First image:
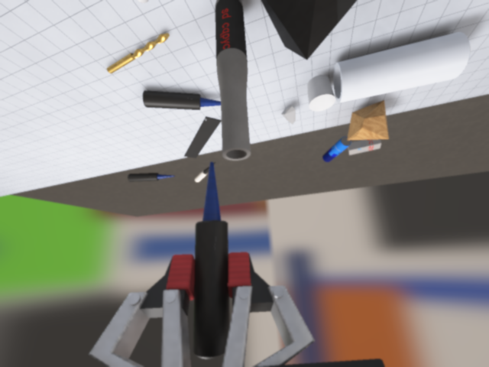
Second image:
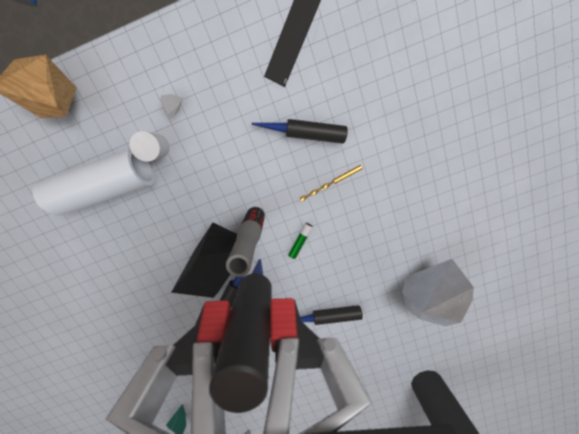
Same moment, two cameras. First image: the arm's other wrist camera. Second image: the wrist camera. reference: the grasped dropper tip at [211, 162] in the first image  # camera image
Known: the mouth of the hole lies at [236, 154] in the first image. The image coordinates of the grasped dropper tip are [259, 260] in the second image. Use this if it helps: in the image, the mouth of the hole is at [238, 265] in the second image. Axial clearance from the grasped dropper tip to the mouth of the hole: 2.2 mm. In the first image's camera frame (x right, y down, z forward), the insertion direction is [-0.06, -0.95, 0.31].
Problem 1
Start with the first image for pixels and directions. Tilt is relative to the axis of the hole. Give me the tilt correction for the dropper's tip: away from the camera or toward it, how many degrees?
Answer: Away from the camera, 2.5°

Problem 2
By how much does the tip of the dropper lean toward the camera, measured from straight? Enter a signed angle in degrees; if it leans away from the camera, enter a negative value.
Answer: 2.5°

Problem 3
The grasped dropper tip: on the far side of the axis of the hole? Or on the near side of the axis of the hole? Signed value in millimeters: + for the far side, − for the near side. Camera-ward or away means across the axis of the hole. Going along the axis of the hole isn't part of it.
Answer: 5.4

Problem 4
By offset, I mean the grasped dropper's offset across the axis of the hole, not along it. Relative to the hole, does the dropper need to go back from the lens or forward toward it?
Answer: Forward toward the lens, 5.4 mm.

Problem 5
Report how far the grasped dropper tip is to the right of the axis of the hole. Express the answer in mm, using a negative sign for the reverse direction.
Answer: -14.5

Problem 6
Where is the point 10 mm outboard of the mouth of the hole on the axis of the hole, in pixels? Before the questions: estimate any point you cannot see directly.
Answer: [237, 170]

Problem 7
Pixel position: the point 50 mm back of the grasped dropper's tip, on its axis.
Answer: [211, 251]

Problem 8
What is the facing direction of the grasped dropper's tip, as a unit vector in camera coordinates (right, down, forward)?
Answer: [-0.04, -0.96, 0.27]

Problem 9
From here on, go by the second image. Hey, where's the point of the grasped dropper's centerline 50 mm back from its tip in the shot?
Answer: [252, 304]

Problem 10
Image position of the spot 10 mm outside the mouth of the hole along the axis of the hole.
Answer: [235, 273]

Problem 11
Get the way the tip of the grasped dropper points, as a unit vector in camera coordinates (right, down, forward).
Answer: [-0.05, -0.24, 0.97]

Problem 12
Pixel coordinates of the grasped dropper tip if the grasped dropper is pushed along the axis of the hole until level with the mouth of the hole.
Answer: [260, 258]

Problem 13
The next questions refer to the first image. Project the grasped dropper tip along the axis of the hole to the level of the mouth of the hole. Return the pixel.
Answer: [211, 159]

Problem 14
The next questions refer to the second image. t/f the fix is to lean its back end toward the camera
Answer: false

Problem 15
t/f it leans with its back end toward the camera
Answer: true
